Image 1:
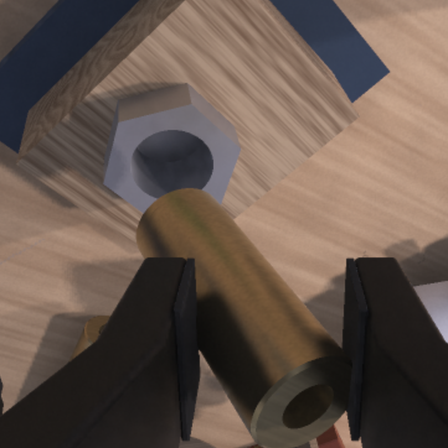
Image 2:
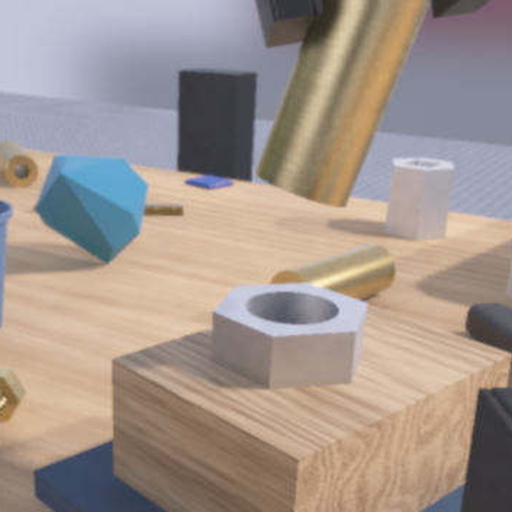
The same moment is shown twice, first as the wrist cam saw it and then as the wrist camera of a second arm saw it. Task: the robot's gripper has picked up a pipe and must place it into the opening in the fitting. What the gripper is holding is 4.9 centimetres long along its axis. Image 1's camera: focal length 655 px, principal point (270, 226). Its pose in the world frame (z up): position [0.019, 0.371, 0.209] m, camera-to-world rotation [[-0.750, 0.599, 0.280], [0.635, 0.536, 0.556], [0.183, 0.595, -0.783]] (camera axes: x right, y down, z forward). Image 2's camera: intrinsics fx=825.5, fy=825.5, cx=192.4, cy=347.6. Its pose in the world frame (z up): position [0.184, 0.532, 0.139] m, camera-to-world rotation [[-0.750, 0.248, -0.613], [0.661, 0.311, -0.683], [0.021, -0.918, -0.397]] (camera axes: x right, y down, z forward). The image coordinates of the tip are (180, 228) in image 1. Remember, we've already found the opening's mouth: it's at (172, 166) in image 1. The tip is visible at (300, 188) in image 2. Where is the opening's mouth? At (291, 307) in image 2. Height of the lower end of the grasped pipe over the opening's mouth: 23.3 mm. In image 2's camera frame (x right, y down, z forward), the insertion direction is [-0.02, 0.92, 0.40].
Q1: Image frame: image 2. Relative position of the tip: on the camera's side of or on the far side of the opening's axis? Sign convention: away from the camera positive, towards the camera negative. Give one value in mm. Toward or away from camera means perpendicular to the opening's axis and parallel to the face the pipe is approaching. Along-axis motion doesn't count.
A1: 0
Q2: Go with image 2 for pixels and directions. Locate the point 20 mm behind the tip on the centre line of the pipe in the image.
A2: (342, 81)
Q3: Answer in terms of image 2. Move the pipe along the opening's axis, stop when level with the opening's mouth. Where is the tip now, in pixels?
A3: (291, 307)
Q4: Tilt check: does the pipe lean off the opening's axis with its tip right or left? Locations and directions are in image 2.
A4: Left
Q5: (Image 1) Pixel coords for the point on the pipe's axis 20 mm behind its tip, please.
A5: (223, 288)
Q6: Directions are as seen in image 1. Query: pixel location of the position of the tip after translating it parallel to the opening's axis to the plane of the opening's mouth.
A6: (172, 166)
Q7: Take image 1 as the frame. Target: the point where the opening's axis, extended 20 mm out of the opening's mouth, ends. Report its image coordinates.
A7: (179, 218)
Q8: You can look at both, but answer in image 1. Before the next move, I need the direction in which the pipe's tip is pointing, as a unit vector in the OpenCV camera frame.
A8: [-0.47, -0.52, 0.71]
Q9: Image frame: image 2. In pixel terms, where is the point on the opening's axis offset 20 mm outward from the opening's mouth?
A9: (299, 206)
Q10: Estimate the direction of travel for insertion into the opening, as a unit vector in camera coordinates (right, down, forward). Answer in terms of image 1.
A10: [-0.18, -0.59, 0.78]
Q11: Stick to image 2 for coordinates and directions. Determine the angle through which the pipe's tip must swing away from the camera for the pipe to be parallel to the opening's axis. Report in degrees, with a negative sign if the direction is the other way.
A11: 4
